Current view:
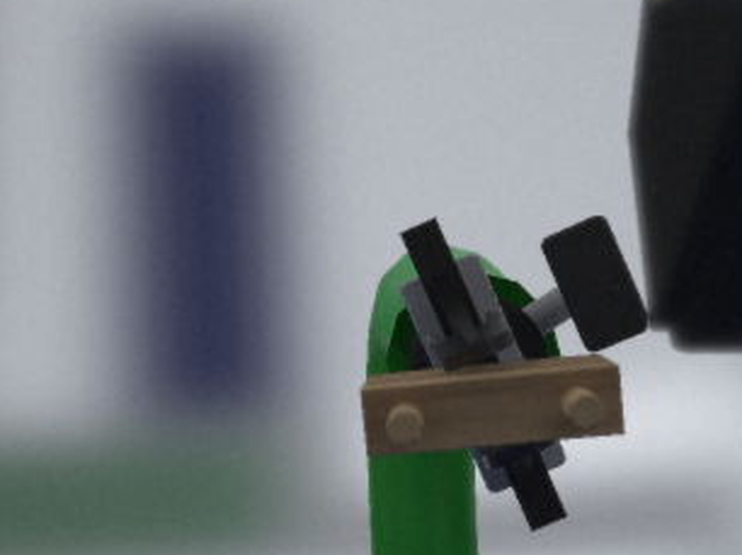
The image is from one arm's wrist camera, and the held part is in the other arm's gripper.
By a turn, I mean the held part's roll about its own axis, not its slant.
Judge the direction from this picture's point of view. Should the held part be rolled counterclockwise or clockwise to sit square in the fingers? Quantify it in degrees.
counterclockwise, 18 deg
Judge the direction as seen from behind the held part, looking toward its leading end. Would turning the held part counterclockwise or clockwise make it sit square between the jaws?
clockwise
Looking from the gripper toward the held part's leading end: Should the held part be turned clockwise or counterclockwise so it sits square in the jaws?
clockwise
